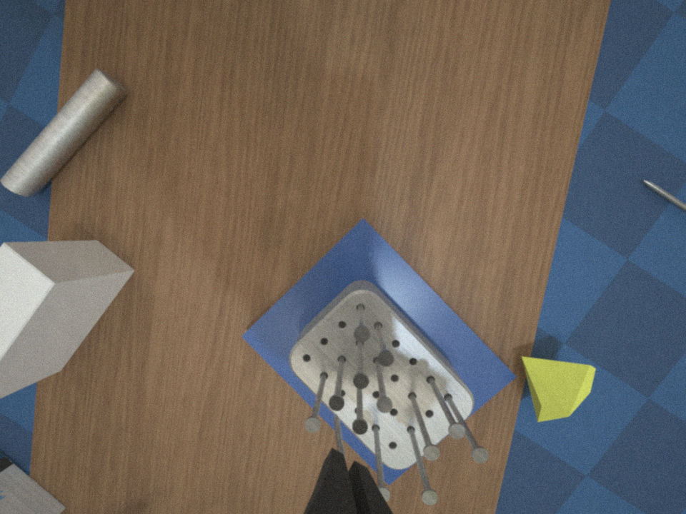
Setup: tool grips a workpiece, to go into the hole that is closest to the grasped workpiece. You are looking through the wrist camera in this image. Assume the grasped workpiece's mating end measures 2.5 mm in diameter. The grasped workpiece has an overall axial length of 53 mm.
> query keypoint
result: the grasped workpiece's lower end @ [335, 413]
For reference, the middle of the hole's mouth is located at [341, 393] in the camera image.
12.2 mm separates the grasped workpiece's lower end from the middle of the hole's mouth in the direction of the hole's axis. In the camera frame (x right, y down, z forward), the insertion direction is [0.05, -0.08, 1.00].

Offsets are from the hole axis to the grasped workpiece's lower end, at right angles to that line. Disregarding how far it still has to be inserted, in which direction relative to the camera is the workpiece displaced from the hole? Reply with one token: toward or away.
away
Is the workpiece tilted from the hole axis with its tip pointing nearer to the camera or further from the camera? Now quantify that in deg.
2° further
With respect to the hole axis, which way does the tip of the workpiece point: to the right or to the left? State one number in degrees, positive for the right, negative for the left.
-8
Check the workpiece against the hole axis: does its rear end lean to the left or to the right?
right
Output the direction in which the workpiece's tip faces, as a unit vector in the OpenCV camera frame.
[-0.10, -0.06, 0.99]
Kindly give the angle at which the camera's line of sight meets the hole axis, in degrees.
30
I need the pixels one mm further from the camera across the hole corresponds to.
2.0
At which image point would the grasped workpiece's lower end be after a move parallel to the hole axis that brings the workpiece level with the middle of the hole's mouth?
[337, 397]
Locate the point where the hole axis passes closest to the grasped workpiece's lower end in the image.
[339, 409]
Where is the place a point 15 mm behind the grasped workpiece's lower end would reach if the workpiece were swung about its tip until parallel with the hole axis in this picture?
[333, 438]
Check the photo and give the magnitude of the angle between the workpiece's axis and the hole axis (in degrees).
9
